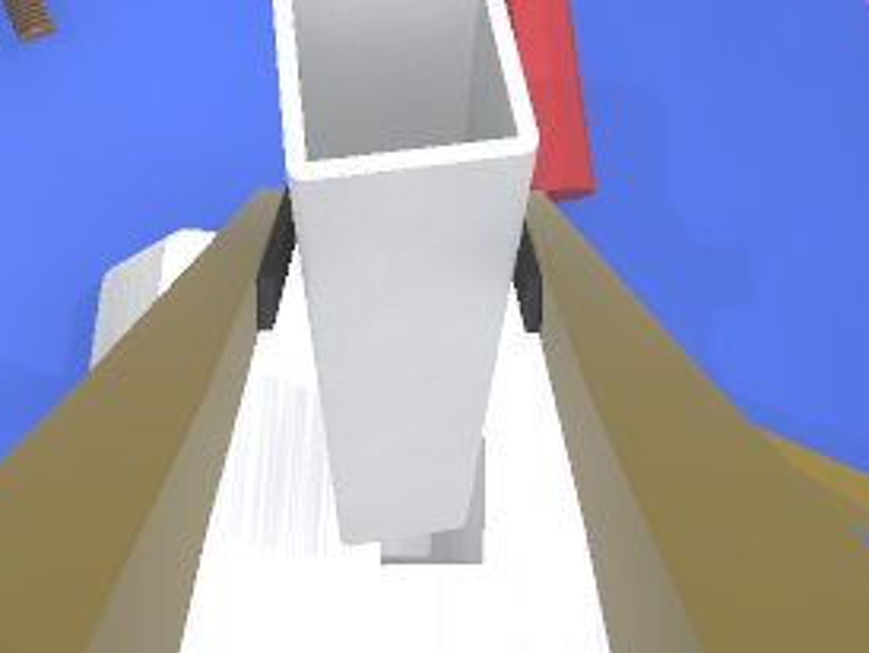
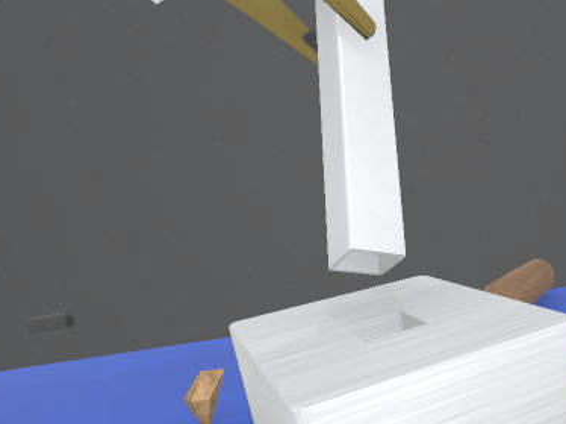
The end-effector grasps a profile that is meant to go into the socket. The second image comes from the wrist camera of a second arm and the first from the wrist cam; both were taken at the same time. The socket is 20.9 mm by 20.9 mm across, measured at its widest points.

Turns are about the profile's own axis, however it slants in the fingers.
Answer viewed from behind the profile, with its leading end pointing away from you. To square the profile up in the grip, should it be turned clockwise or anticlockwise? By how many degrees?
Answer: Clockwise, 8°

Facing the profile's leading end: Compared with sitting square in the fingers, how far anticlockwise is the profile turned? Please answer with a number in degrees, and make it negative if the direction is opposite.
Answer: -8

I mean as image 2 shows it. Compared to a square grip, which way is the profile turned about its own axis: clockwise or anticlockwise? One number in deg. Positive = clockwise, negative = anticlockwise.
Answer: 8
